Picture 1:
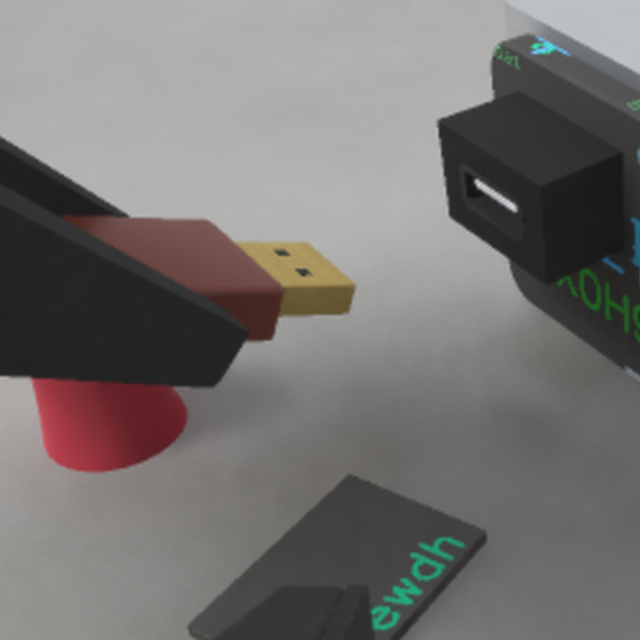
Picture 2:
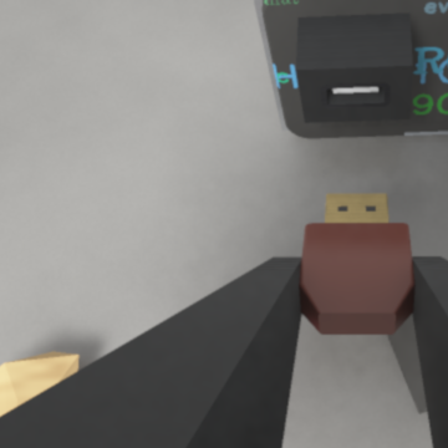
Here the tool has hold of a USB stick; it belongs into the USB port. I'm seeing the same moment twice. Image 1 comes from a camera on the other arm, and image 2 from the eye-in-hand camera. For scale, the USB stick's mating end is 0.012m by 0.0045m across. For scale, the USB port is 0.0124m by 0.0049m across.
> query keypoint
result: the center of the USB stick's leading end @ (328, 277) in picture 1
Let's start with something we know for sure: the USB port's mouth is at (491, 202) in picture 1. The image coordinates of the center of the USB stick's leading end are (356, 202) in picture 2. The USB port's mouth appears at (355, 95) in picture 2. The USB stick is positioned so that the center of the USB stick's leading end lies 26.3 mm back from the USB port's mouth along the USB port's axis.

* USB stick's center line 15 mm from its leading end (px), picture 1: (218, 279)
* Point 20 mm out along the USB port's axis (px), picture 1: (369, 253)
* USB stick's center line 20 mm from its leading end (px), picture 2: (356, 264)
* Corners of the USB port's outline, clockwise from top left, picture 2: (326, 88), (384, 86), (384, 102), (327, 104)
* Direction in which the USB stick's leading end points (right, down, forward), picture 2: [0.01, -0.66, 0.75]
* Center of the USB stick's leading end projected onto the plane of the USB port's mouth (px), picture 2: (355, 99)
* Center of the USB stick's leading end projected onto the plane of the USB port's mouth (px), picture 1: (492, 209)
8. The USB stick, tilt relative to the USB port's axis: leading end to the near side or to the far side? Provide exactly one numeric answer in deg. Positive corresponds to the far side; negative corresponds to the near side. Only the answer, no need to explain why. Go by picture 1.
+15.2
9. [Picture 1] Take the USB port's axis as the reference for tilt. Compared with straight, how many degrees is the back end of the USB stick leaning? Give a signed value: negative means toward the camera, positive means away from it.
-15.2°
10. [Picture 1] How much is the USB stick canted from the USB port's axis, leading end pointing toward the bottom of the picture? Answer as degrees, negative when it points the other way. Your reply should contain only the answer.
+18.8
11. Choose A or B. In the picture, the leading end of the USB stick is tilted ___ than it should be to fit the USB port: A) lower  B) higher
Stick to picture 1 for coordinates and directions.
A
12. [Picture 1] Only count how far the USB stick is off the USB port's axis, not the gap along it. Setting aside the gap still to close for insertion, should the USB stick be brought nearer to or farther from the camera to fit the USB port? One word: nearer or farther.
nearer
